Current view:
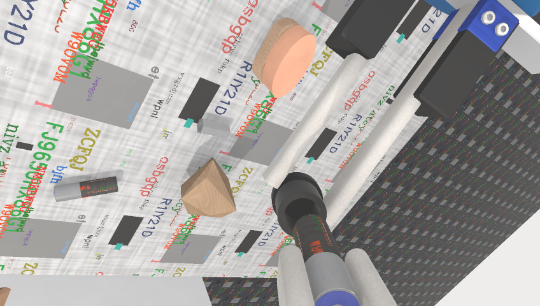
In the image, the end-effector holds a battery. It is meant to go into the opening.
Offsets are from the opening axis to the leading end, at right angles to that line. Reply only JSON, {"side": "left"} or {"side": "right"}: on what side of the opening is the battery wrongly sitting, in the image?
{"side": "right"}
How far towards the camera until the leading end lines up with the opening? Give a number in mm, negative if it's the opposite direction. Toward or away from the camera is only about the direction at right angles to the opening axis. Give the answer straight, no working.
3.4
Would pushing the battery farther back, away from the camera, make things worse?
Yes
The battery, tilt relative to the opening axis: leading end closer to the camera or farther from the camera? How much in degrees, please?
Closer, 1 degree
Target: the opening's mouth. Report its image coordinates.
(302, 215)
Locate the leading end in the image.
(310, 230)
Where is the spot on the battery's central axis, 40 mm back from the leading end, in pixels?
(329, 290)
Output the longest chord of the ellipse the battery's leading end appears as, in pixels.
36 px
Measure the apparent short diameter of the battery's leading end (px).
33 px
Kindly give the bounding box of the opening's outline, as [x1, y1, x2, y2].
[284, 198, 320, 232]
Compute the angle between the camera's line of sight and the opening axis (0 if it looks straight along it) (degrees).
23 degrees
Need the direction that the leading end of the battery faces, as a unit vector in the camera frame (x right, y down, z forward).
[-0.04, -0.25, 0.97]
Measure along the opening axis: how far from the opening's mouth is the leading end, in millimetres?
8.8 mm
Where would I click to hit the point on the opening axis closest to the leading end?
(304, 223)
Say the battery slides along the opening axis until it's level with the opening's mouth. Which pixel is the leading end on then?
(307, 221)
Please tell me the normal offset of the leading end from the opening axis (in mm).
3.7 mm
